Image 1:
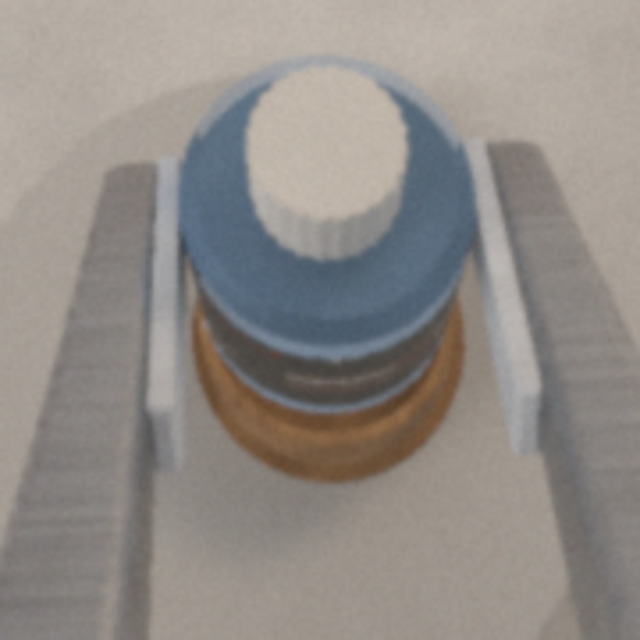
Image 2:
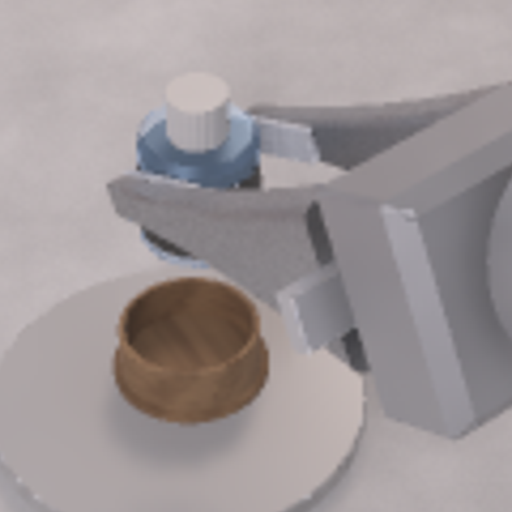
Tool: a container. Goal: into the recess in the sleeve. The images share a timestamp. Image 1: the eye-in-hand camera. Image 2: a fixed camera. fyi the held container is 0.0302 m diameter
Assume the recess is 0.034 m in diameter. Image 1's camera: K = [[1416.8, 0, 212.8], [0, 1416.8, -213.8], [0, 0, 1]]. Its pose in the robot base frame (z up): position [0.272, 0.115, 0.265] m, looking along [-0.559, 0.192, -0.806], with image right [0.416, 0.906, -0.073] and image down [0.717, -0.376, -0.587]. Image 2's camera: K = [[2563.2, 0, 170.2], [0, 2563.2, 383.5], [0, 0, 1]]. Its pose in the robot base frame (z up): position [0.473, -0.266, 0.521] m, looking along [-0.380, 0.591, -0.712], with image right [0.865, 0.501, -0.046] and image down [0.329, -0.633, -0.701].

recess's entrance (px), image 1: [326, 305]
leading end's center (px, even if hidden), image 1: [324, 280]
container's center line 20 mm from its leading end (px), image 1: [325, 225]
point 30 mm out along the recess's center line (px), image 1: [324, 236]
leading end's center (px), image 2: [200, 232]
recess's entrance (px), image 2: [189, 324]
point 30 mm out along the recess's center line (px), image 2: [184, 239]
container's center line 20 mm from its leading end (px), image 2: [199, 171]
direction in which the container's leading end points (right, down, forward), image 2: [0.03, 0.70, 0.71]
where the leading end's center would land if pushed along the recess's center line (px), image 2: [206, 342]
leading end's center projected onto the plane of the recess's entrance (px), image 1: [327, 363]
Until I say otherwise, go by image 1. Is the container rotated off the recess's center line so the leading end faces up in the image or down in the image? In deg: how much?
0.6° up
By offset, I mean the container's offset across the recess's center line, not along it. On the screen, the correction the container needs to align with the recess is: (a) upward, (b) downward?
(a) upward
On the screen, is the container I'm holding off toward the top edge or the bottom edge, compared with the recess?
bottom
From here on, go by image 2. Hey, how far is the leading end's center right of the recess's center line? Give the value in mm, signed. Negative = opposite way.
+4.2
